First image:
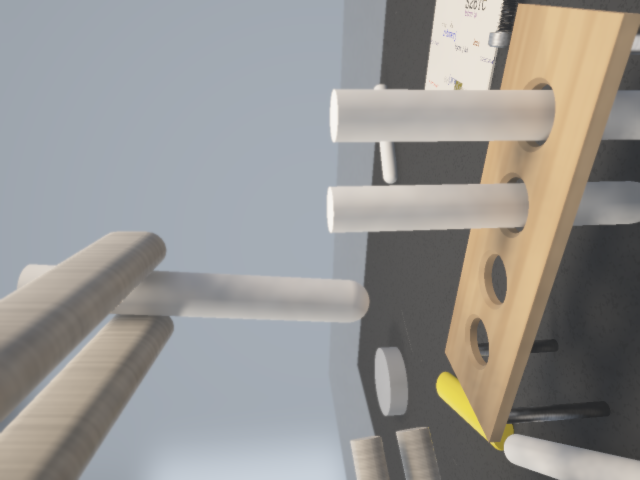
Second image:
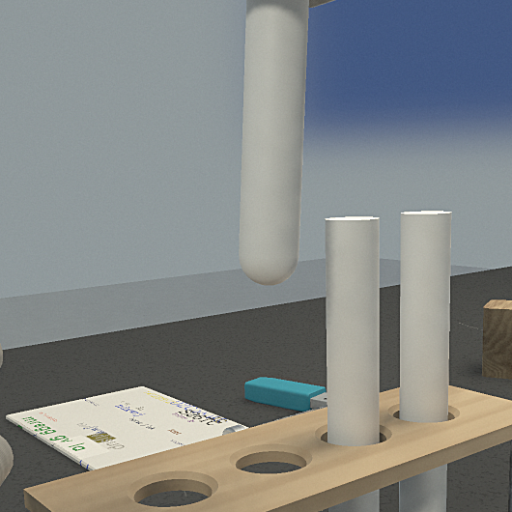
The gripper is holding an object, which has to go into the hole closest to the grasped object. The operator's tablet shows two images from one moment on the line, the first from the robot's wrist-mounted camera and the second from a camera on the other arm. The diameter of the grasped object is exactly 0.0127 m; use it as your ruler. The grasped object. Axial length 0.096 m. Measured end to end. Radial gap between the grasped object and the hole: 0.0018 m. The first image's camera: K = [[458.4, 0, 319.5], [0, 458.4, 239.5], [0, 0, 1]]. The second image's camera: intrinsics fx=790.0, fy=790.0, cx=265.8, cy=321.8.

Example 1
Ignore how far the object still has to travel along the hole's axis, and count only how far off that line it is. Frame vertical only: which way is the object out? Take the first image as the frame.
Toward the bottom
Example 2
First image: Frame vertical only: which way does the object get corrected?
Toward the top
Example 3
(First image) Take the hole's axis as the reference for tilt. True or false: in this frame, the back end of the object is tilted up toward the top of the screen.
True
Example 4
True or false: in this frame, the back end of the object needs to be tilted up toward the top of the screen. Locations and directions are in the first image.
False
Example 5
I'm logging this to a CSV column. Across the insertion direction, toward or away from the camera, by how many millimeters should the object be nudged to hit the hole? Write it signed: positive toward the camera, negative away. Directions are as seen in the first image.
-1.9
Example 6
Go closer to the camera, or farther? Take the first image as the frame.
Farther.
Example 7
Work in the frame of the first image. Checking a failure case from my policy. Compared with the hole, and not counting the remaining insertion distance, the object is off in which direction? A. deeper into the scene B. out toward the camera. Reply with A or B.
B
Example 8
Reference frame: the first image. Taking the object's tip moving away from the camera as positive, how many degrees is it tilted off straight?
2°
